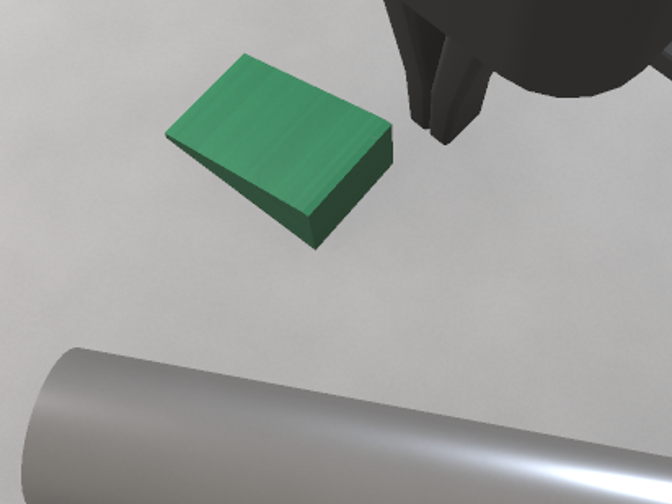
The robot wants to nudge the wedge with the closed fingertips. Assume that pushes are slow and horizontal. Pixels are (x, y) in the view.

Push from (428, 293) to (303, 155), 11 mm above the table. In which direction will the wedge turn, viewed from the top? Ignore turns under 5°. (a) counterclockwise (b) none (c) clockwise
b
